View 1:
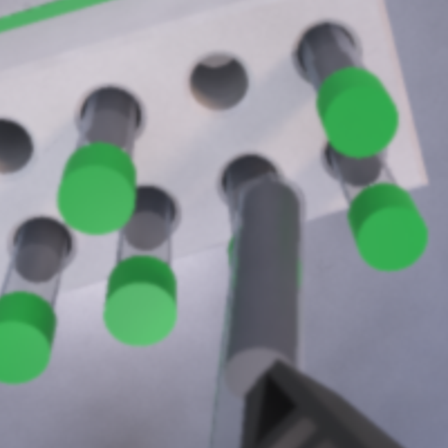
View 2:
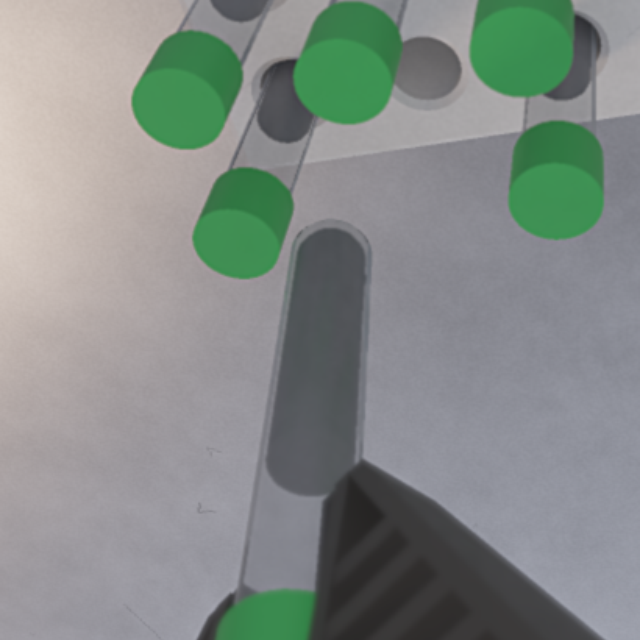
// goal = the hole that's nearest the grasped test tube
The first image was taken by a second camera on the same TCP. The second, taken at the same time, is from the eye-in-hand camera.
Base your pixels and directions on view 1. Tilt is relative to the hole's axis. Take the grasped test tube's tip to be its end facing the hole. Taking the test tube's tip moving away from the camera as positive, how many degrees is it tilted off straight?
-7°
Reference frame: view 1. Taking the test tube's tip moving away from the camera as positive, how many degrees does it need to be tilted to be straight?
7°
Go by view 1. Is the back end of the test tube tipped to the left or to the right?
left
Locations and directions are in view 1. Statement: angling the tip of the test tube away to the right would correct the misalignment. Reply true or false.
false
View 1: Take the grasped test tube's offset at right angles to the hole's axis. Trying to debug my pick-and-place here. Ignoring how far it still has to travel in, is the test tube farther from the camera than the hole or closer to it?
Farther
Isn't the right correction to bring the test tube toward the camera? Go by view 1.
Yes
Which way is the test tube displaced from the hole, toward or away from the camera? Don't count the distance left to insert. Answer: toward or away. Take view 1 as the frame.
away
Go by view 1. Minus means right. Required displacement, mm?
5.2 mm
